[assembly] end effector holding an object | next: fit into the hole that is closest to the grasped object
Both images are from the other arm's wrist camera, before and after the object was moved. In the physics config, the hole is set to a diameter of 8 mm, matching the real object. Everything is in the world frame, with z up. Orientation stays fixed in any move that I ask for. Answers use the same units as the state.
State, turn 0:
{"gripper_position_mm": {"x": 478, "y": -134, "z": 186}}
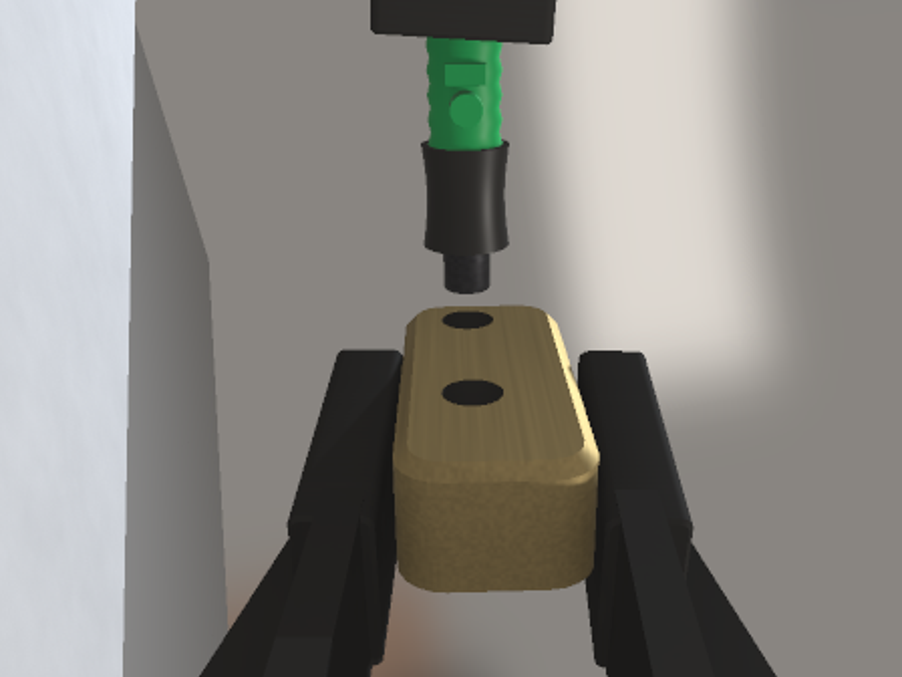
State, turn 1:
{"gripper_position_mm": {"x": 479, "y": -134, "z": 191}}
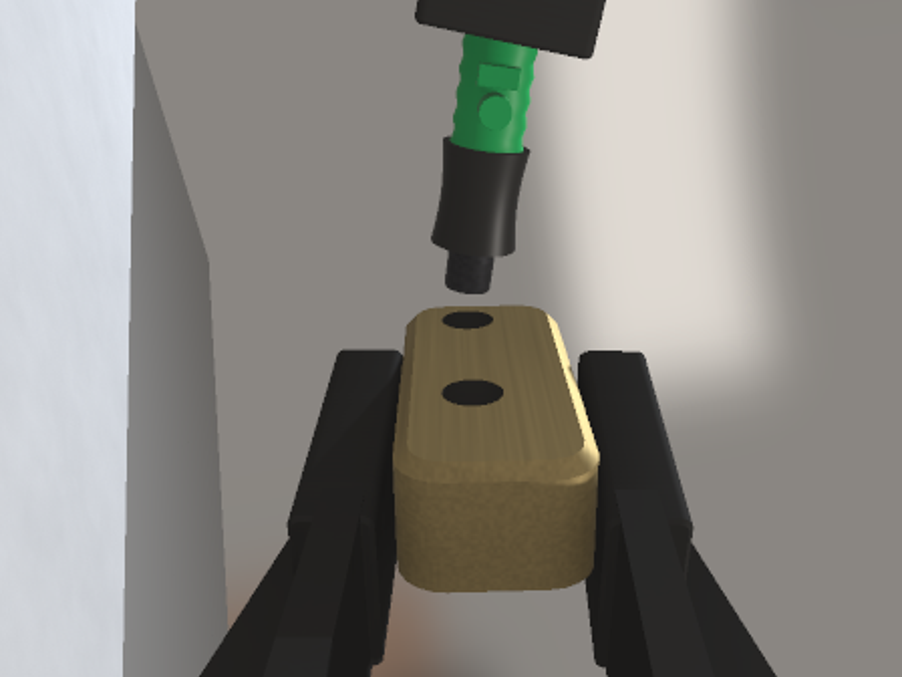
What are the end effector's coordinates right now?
{"x": 479, "y": -134, "z": 191}
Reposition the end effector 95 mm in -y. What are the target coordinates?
{"x": 479, "y": -229, "z": 191}
